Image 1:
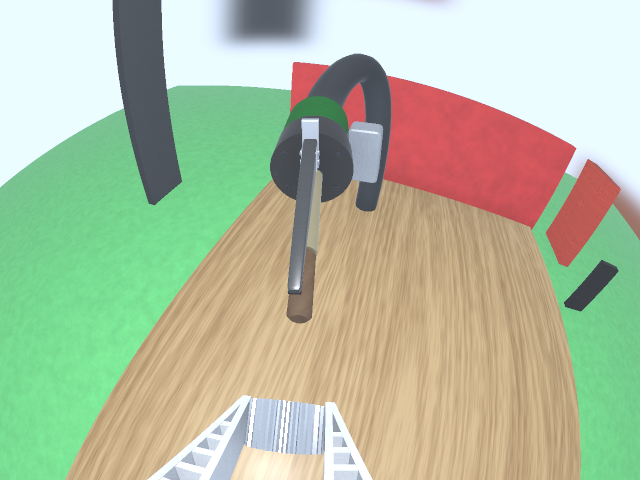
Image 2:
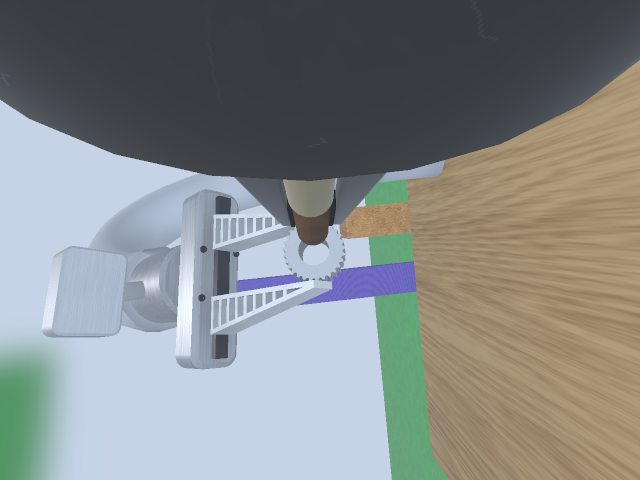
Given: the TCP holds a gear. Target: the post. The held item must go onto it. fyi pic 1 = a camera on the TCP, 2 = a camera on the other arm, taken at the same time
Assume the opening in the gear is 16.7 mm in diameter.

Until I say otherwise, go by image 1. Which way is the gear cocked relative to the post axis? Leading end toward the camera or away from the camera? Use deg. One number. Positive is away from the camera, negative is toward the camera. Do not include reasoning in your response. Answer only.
-4
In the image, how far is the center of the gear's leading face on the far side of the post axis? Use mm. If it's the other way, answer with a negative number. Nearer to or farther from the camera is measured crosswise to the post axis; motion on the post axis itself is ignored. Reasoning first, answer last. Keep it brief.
Image 1: leading end at x=288, y=404, post at x=298, y=319
Image 2: leading end at x=313, y=249, post at x=312, y=231
Let g be the gap along the axis, d the offset away from image 1's camera, and s the offset to the right in image 1
s ≈ -1.5 mm
In image 1 it looks 39.2 mm out along the axis: 0.89 g + 0.46 d = 39.2
In image 2 it looks -0.2 mm across the axis (right is positive): 1.0 d + 0.08 s = -0.2
Solving: g = 44.1 mm, d = -0.1 mm
So: -0.1
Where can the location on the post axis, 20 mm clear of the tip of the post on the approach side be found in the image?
x=295, y=355
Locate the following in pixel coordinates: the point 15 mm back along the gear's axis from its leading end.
x=284, y=436
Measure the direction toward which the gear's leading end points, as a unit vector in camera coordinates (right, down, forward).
[0.06, -0.78, 0.62]
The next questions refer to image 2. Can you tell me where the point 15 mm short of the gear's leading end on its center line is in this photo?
x=315, y=254
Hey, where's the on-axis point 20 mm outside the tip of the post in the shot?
x=313, y=242
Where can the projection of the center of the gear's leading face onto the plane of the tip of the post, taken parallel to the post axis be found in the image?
x=312, y=228
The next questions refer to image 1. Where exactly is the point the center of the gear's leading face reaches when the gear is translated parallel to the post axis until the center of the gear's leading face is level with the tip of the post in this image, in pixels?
x=295, y=319
